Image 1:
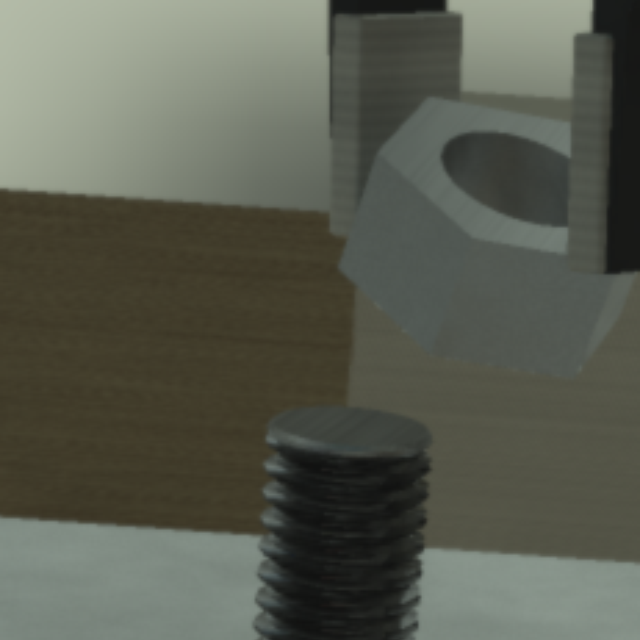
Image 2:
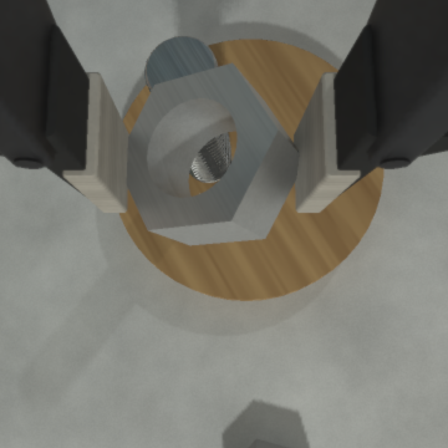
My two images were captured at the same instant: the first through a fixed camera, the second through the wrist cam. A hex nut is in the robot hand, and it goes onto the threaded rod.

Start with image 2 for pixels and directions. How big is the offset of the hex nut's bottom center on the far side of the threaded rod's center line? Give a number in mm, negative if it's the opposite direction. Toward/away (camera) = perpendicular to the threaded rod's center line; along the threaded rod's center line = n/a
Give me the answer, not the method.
-41

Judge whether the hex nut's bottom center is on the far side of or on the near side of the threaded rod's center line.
Near side

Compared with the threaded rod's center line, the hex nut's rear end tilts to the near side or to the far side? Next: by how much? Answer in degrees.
Far side, 9°

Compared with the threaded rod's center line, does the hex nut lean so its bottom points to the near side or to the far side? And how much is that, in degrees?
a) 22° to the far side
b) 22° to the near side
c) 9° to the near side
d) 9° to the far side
c

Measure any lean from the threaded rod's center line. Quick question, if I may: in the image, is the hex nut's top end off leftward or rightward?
It is off 21° leftward.

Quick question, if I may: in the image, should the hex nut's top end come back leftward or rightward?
It should come back 21° rightward.

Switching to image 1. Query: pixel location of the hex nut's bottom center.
(479, 294)

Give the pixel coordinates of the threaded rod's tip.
(350, 425)

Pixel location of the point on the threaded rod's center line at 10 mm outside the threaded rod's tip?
(355, 355)

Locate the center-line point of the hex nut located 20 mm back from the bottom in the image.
(521, 180)

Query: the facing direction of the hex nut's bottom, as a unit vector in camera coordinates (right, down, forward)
[-0.27, 0.76, 0.59]

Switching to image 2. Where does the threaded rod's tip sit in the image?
(180, 68)

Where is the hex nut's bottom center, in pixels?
(227, 174)

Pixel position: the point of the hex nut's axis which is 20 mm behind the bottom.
(190, 147)

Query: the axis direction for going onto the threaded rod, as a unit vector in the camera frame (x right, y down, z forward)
[0.09, 0.16, 0.98]

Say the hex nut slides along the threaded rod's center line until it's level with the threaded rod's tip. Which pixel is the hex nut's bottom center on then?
(229, 185)

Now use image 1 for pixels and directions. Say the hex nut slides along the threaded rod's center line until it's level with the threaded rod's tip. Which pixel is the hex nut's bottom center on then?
(472, 372)
